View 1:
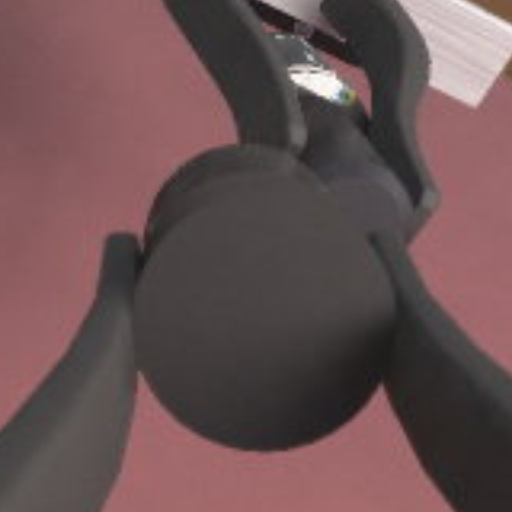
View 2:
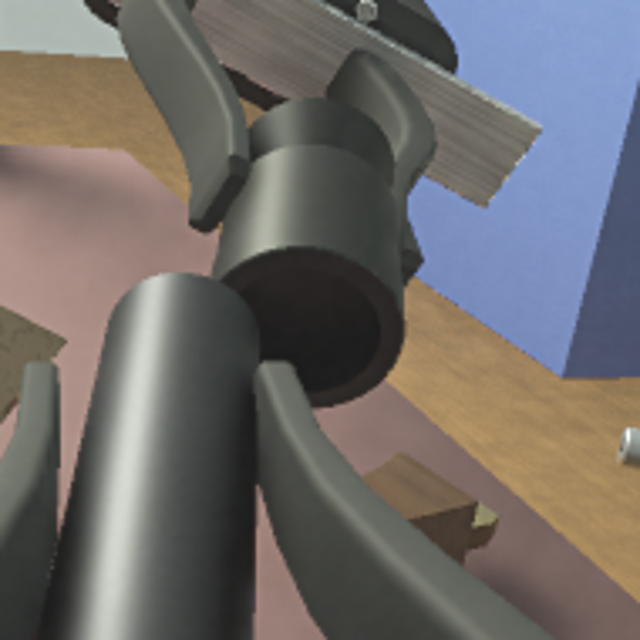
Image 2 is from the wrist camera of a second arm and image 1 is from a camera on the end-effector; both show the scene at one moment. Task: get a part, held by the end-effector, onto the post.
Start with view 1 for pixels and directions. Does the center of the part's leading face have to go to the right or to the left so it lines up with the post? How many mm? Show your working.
Leading end at [242, 241], post at [351, 226]
Gap along the axis ≈ 11.7 mm
Pushed straight on, it lands at [238, 217]
Its miss has a component of 103.7 px to the left
Scale that way ≈ 7.46 px/mm
Offset = 103.7 / 7.46 = 13.9 mm
Final answer: 13.9 mm right
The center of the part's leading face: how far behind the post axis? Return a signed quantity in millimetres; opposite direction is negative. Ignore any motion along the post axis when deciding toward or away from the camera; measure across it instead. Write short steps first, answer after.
View 1: leading end at [242, 241], post at [351, 226]
View 2: leading end at [302, 332], post at [183, 332]
Let g be the gap along the axis, d the offset away from view 1's camera, and s the offset to the right in view 1
s ≈ -13.9 mm
In view 1 it looks -4.5 mm out along the axis: 0.29 g + 0.95 d + 0.14 s = -4.5
In view 2 it looks 1.8 mm out along the axis: 0.51 g - 0.63 d + 0.59 s = 1.8
Solving: g = 11.8 mm, d = -6.3 mm
Final answer: -6.3
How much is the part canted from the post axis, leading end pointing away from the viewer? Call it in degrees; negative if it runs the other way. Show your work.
If it were straight, the part would be seen about 16° from end-on
It's seen about 10° from end-on
Its rear end leans 16 - 10 = 6° toward the viewer, so its leading end points away from the viewer
Final answer: 6
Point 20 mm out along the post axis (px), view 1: [375, 270]
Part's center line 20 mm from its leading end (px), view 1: [251, 273]
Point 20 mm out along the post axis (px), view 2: [193, 253]
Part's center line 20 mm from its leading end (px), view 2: [308, 247]
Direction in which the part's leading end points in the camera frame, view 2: [-0.18, 0.55, -0.82]
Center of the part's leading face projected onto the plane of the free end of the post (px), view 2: [304, 383]
